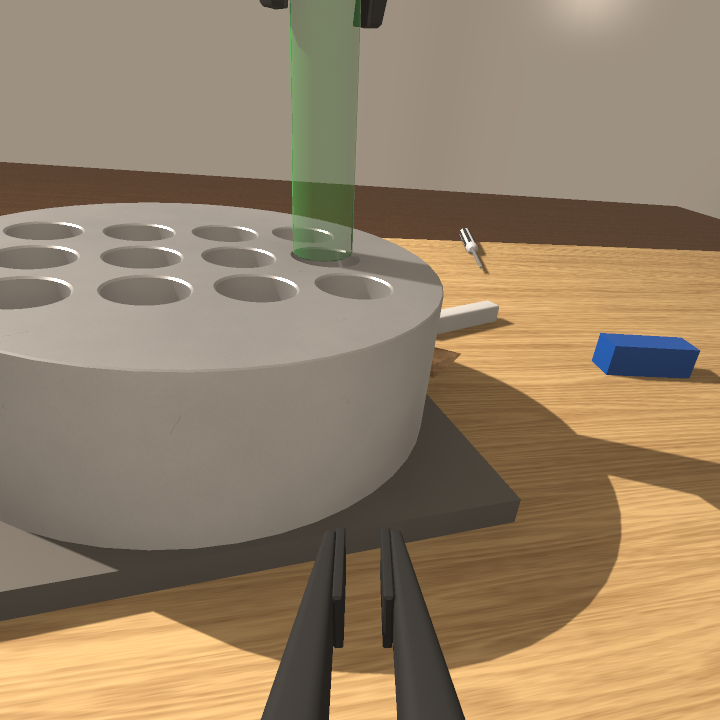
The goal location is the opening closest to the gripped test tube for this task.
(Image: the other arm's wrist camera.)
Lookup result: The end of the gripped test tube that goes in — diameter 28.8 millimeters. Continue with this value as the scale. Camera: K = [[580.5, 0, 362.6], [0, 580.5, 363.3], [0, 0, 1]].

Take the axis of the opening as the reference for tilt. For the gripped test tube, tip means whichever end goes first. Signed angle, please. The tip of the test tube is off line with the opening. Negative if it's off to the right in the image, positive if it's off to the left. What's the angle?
-4°
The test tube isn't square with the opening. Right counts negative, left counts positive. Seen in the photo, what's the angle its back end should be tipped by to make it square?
-4°
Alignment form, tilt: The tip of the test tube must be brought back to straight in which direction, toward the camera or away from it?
The tip must be brought back 2° toward the camera.
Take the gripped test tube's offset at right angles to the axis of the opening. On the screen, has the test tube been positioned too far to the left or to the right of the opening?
It has been positioned too far to the left.
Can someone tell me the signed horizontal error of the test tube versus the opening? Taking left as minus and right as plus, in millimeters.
-2 mm
